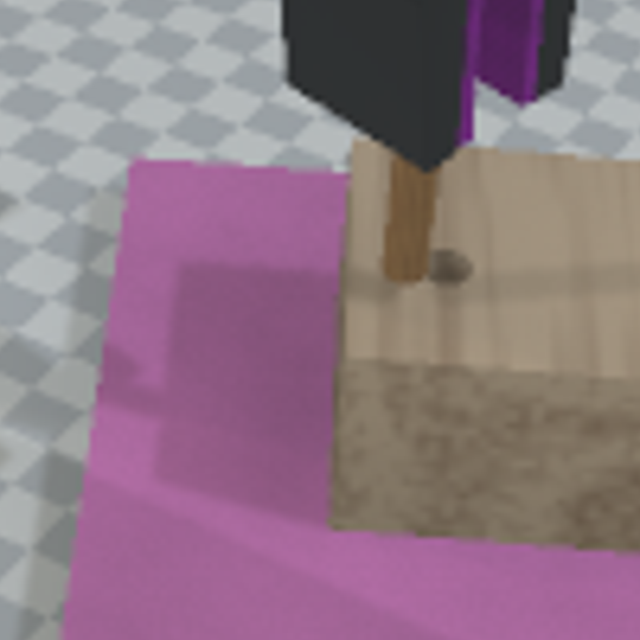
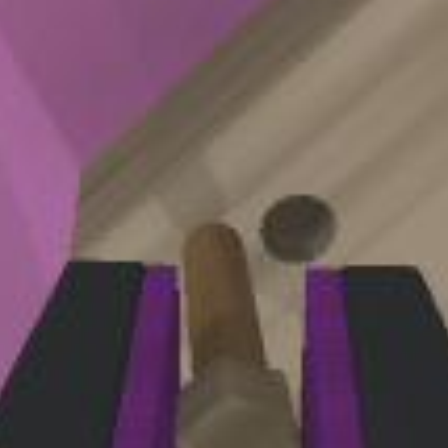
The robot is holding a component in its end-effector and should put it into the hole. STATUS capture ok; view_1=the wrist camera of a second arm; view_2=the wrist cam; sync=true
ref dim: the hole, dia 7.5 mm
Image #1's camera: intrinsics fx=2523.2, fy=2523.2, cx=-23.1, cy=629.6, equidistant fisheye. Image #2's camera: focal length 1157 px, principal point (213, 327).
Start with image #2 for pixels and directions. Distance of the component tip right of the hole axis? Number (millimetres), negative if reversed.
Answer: -8.4
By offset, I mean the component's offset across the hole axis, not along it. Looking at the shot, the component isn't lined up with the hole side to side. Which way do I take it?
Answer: Right
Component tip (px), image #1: (404, 269)
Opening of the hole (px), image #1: (445, 266)
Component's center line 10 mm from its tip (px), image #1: (411, 205)
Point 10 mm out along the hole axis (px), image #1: (453, 204)
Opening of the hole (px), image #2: (298, 229)
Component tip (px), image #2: (213, 251)
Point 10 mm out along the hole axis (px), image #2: (311, 272)
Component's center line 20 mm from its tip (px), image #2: (227, 353)
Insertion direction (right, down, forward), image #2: [-0.06, -0.47, 0.88]
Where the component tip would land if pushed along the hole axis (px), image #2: (210, 234)
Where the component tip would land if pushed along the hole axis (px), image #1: (401, 295)
